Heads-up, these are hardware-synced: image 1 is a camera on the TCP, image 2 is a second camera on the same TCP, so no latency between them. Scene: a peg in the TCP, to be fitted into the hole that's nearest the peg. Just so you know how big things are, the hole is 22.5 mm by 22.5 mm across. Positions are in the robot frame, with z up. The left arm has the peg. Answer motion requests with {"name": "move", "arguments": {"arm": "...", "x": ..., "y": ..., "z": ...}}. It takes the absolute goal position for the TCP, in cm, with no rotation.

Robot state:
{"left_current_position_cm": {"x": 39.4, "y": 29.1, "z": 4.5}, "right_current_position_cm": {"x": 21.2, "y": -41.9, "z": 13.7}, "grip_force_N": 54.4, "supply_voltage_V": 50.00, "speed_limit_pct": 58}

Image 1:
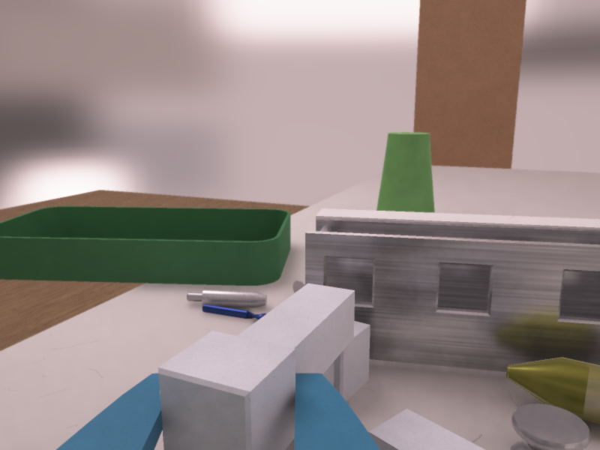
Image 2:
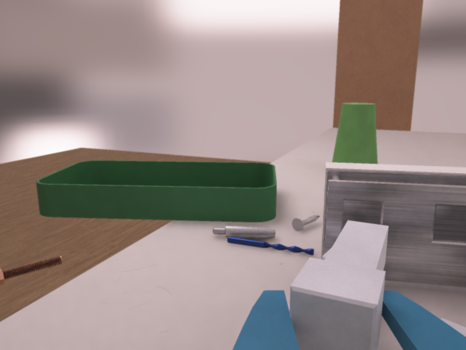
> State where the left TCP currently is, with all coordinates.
{"x": 39.4, "y": 29.1, "z": 4.5}
